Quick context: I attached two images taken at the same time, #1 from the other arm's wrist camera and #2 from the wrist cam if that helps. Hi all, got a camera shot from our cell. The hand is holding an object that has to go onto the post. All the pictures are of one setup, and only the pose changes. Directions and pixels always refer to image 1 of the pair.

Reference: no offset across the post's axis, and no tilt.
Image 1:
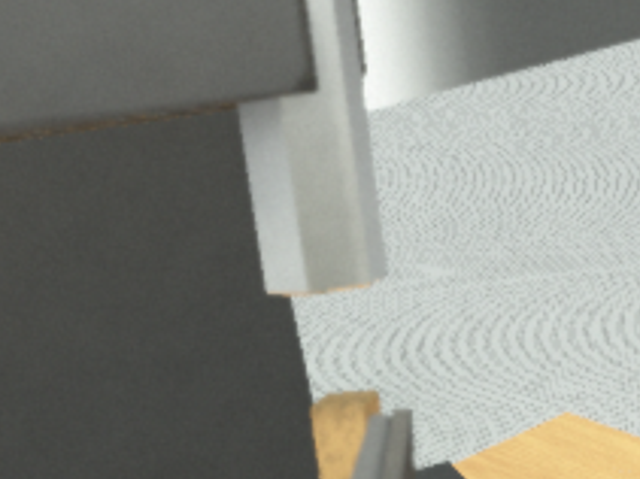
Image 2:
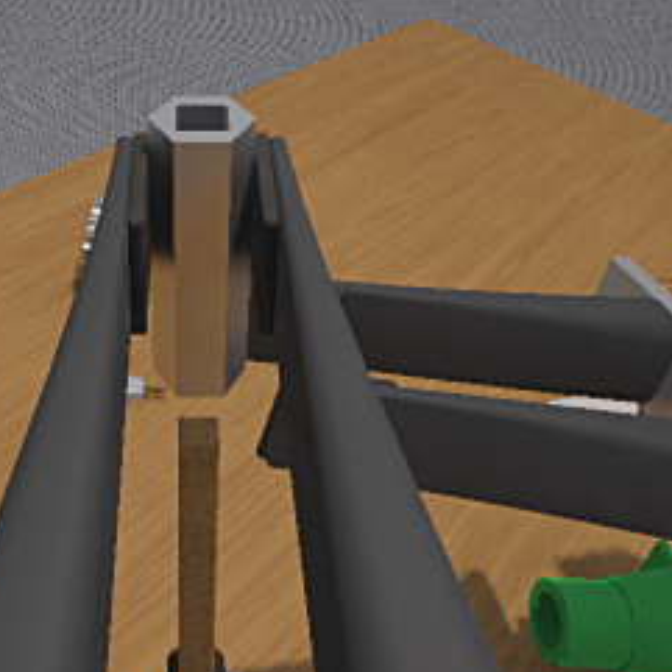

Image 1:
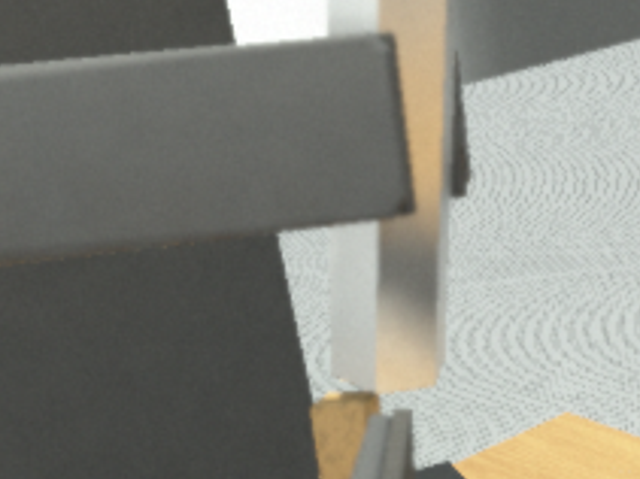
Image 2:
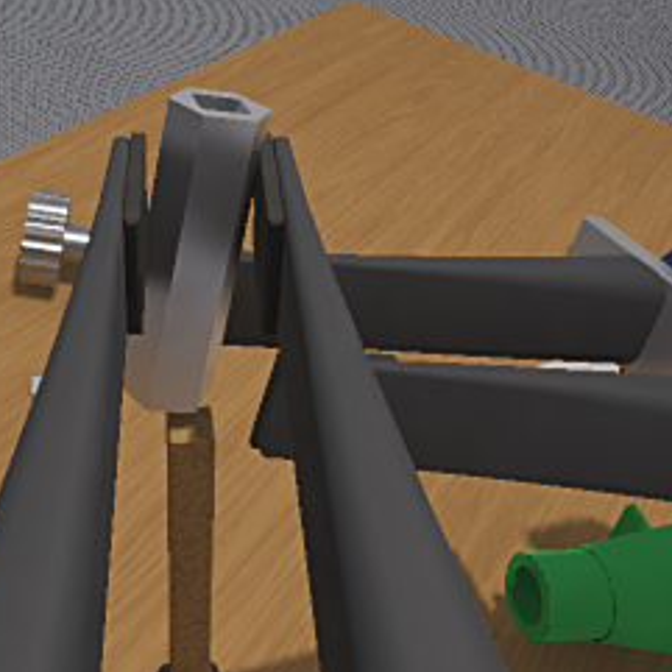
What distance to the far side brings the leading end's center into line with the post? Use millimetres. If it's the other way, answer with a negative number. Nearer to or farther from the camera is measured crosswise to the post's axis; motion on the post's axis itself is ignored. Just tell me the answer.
-1.7
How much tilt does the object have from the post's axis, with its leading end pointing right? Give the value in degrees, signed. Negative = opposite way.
-7
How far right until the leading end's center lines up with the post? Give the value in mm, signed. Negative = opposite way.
-5.4
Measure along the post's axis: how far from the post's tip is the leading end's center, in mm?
2.1 mm

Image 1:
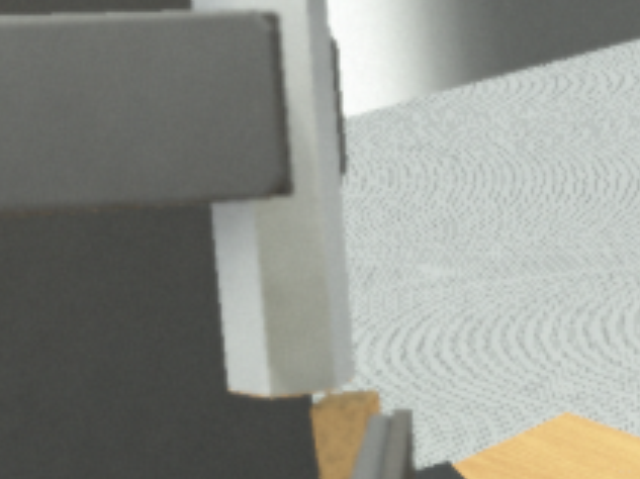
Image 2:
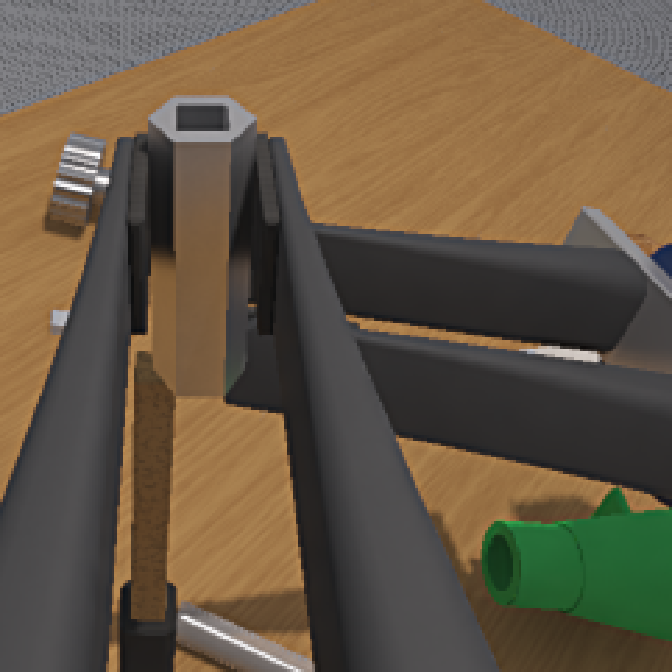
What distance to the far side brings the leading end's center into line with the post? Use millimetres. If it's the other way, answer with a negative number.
4.9
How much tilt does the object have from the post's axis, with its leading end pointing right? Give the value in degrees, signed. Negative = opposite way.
-4
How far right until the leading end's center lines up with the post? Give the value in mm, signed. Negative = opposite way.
5.3
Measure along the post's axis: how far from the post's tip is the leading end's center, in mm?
3.1 mm

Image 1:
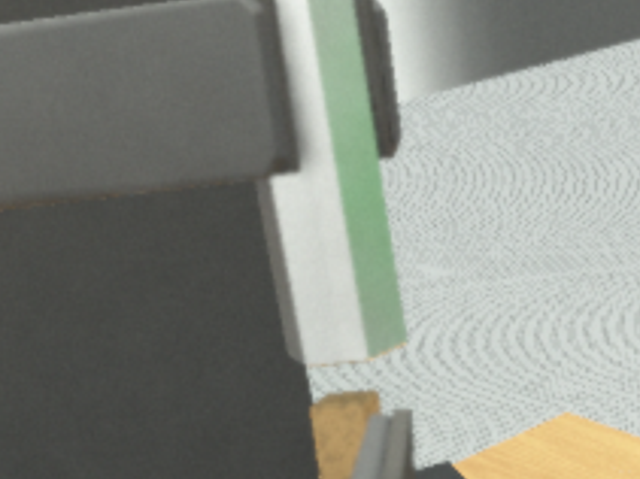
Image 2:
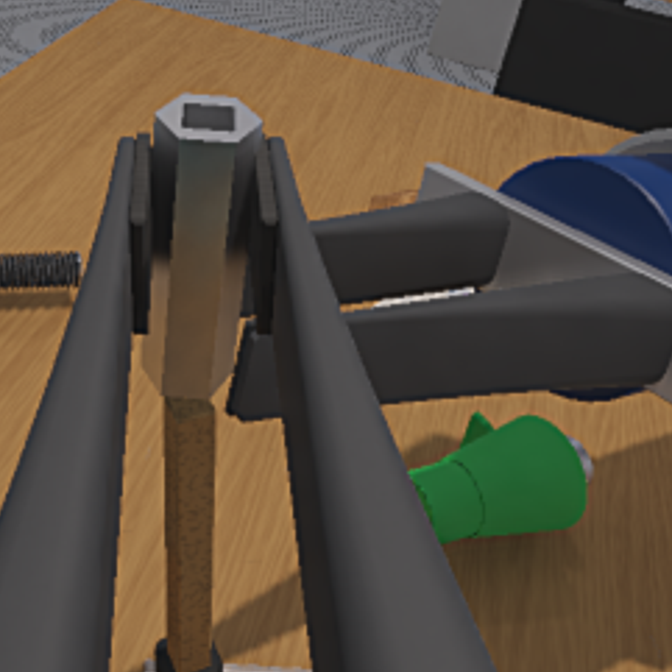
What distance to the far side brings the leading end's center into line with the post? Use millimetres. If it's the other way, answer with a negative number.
0.4
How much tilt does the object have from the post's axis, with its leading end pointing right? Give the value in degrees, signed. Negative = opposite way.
2
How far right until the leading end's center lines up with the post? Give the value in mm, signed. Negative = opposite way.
-1.1
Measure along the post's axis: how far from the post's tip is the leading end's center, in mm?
5.2 mm

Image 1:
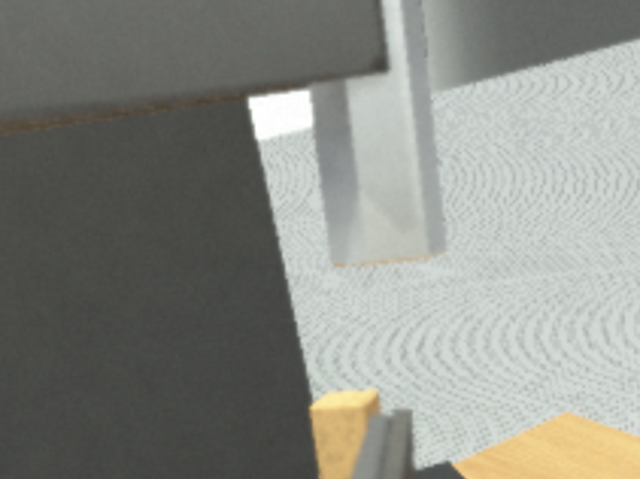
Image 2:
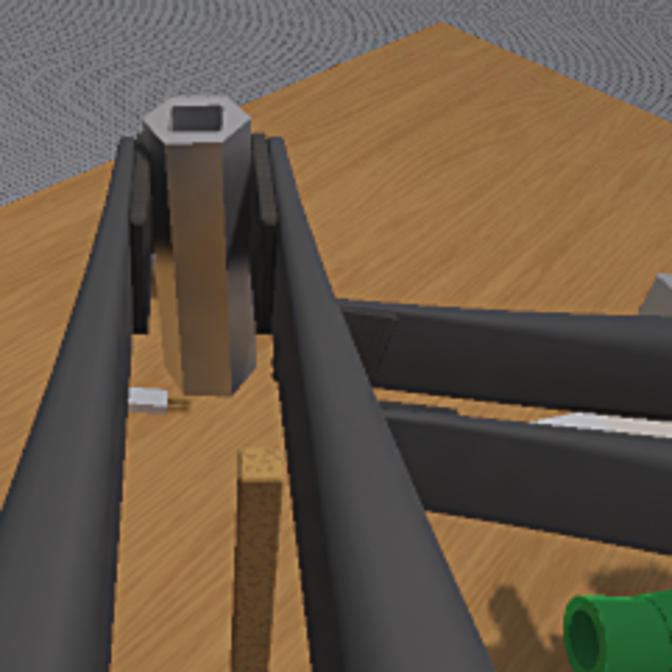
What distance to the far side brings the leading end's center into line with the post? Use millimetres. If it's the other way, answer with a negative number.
-5.7
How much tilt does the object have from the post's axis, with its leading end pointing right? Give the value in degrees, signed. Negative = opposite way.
-1
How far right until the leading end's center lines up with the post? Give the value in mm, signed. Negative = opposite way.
-7.2
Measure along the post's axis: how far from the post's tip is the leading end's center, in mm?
14.0 mm
